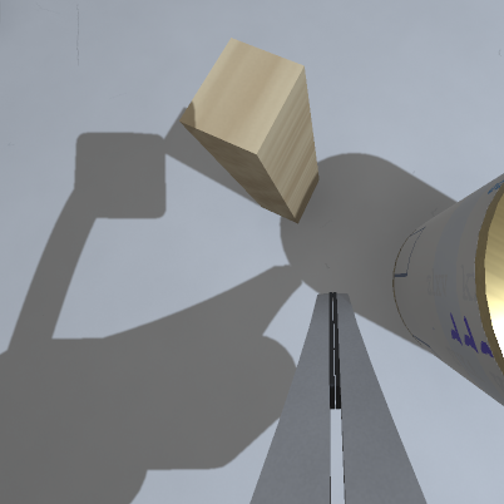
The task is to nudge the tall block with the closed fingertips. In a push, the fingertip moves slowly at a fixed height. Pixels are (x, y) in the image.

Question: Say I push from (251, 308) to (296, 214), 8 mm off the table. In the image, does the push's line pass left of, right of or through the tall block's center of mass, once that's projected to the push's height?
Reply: Right of it

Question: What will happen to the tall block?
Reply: It slides, and turns counterclockwise by about 15° (seen from above).
